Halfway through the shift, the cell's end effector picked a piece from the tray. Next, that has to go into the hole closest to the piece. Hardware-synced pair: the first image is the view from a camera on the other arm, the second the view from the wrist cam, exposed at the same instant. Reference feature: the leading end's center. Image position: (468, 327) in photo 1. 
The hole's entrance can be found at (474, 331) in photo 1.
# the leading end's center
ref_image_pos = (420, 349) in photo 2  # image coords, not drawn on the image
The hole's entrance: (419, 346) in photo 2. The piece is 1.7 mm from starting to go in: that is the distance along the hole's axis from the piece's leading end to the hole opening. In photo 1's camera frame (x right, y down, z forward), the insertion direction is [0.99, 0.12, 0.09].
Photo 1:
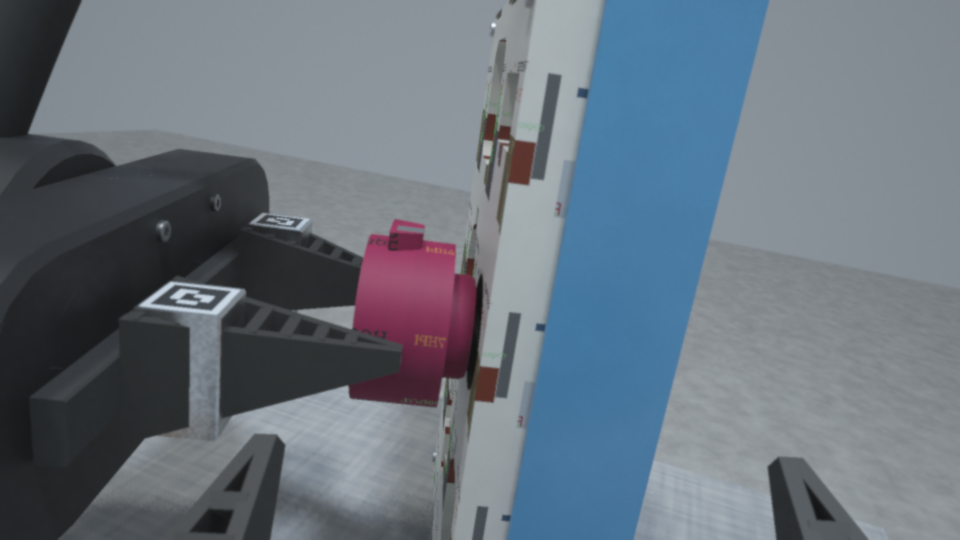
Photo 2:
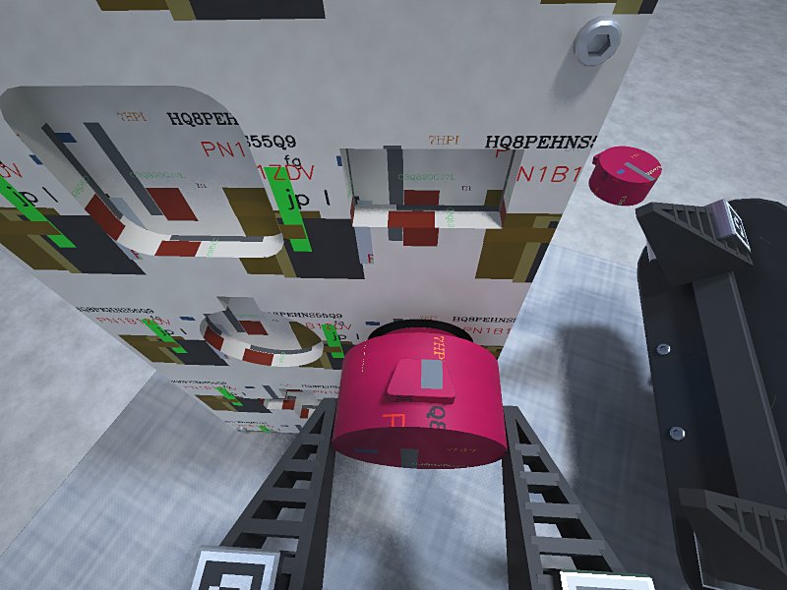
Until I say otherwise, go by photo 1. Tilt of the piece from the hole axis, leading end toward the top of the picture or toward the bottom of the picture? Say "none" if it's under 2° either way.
none
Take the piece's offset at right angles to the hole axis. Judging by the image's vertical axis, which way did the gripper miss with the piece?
Up
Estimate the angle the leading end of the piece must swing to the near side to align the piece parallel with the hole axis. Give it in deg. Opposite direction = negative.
0
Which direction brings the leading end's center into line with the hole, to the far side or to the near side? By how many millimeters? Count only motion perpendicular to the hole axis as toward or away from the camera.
0.4 mm to the far side
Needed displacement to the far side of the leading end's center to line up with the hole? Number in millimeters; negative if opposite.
+0.4
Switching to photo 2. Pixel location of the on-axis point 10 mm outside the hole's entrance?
(419, 376)
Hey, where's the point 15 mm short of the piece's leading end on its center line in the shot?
(419, 397)
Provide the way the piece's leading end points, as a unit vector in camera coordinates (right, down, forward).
[0.06, -0.82, 0.56]
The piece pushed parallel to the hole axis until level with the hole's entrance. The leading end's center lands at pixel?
(420, 344)
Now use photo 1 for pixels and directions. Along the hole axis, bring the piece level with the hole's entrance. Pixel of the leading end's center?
(475, 328)
